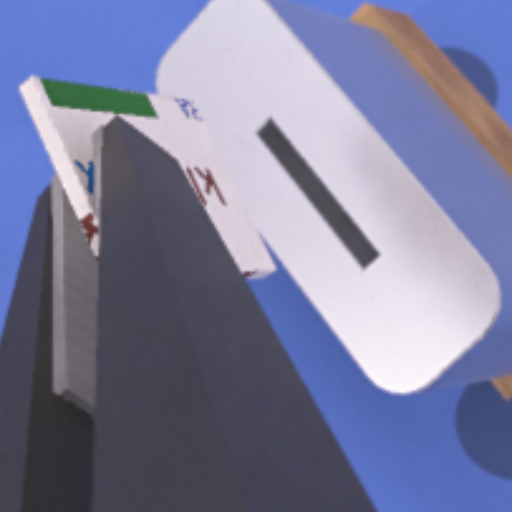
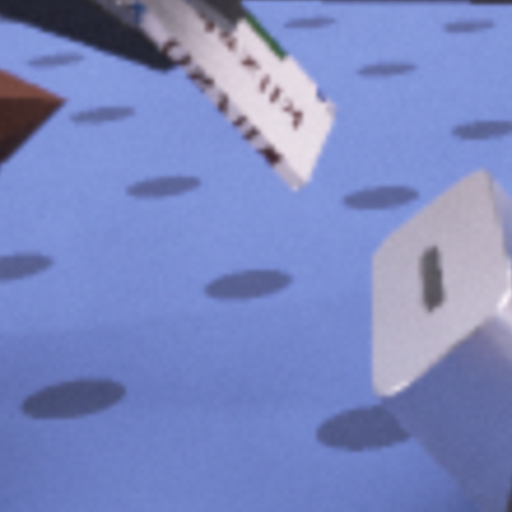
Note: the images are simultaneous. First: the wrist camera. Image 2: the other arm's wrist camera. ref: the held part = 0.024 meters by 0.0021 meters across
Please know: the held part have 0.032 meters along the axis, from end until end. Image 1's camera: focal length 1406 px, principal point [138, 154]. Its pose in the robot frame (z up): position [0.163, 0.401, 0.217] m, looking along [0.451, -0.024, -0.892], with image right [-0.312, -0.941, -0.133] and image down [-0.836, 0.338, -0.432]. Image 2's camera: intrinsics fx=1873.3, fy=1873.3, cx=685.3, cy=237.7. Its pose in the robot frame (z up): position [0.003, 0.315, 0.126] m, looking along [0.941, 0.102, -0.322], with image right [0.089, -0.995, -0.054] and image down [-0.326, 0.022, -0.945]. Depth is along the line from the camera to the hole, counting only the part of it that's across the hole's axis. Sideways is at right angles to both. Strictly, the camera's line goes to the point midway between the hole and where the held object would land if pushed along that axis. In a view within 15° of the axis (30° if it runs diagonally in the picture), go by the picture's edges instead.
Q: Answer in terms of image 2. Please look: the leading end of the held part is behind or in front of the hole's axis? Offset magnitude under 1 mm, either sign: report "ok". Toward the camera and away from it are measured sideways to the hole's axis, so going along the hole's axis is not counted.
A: ok

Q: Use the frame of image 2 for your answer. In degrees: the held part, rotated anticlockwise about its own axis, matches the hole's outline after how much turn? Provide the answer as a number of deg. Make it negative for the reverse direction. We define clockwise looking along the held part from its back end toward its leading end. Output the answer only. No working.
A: 12

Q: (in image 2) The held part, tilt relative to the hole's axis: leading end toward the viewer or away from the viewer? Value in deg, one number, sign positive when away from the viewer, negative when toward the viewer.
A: 1

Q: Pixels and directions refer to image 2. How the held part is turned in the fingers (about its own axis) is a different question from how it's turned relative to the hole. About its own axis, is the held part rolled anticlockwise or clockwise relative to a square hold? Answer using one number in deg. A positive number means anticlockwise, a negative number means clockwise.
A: -12

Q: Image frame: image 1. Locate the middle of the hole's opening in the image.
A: [315, 191]

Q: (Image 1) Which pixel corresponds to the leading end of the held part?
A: [227, 186]

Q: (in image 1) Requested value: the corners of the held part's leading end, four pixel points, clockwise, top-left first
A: [180, 108], [192, 99], [277, 269], [263, 277]

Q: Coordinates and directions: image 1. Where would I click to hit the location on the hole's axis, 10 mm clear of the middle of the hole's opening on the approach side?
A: [279, 188]

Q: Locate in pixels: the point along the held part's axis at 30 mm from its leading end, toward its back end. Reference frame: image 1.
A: [79, 179]

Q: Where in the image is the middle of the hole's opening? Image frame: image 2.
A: [430, 277]

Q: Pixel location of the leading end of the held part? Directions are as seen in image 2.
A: [317, 149]

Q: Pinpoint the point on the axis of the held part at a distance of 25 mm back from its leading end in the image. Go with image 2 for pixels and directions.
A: [186, 4]

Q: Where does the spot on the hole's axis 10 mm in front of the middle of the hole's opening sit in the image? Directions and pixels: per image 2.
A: [383, 223]

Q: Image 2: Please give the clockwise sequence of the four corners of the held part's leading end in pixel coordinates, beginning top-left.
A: [326, 118], [338, 110], [307, 183], [294, 192]

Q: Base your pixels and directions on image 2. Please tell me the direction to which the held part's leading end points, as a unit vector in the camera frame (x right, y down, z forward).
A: [0.59, 0.72, 0.36]

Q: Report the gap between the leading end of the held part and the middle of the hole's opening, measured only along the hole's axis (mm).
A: 23.4 mm

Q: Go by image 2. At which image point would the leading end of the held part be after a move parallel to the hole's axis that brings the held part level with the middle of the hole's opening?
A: [430, 278]

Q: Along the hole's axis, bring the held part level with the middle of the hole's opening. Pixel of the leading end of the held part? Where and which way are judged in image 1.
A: [317, 194]

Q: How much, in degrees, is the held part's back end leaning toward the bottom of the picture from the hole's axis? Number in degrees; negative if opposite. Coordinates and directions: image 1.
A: 1

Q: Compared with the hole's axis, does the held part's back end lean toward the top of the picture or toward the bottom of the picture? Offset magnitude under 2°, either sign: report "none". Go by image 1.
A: none

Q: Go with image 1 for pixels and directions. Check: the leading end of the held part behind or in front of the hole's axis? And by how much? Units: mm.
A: In front, 0.3 mm
